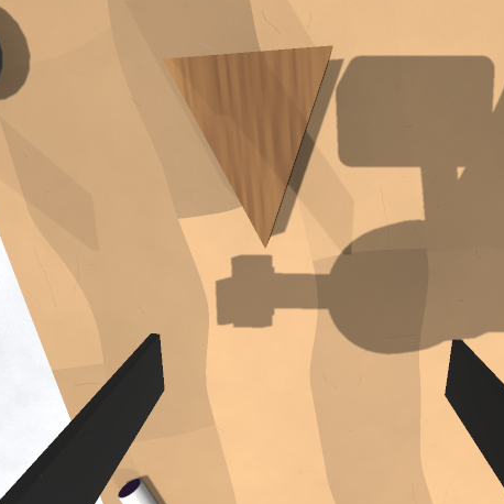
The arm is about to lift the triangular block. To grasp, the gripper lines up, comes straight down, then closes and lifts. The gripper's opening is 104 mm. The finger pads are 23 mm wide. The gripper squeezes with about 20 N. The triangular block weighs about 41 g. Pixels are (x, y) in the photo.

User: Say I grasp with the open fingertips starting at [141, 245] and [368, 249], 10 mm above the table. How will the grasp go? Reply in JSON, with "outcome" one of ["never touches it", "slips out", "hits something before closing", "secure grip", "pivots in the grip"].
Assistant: {"outcome": "secure grip"}
